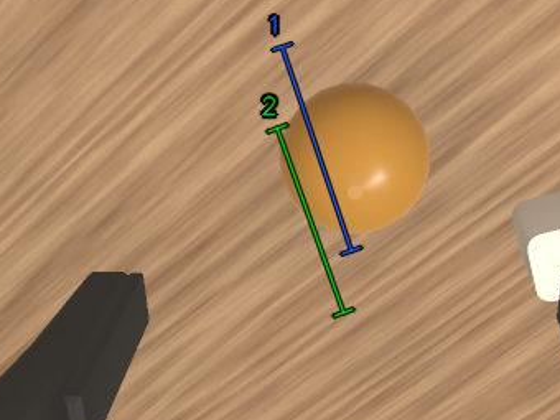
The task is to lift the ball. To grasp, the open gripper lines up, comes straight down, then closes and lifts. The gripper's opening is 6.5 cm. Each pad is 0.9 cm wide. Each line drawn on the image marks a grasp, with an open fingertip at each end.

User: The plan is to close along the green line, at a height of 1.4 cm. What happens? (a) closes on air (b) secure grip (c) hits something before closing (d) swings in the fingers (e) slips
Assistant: c
